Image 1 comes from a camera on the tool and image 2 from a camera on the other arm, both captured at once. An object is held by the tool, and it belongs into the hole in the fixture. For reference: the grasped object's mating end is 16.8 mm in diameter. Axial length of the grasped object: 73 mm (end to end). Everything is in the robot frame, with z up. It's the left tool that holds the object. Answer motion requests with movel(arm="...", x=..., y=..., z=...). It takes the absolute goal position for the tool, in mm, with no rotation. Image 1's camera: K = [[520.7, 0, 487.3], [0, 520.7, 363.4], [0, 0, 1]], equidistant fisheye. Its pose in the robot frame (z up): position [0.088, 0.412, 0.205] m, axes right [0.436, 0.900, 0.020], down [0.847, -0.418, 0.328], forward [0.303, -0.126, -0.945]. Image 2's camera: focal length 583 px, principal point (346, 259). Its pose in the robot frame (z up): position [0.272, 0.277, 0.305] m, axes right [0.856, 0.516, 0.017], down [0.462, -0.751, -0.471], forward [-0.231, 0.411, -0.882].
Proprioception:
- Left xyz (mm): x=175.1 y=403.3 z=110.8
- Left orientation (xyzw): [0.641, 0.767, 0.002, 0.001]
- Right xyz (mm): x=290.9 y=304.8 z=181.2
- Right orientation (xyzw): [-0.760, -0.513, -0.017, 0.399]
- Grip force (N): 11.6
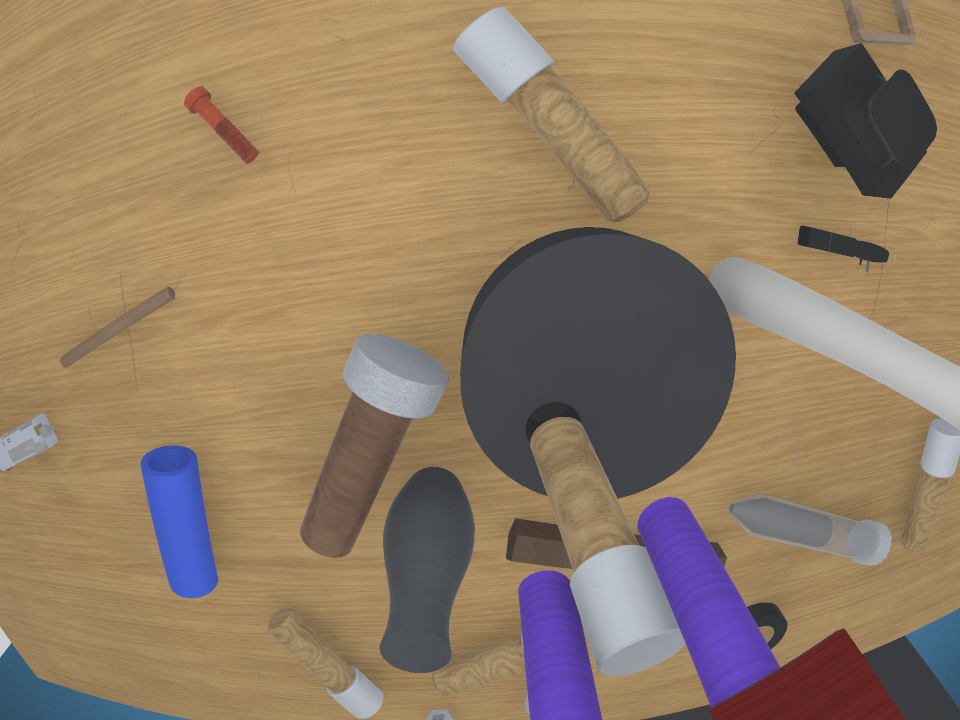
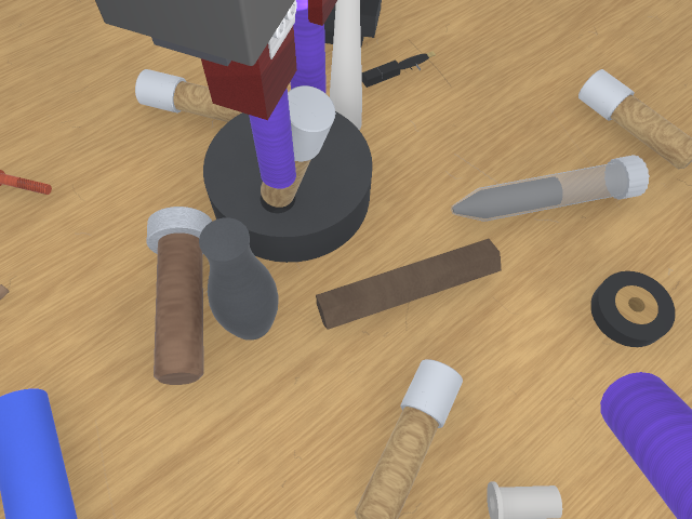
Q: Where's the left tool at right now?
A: x=175.1 y=403.3 z=110.8
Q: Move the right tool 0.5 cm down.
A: movel(arm="right", x=290.9, y=304.8, z=176.2)
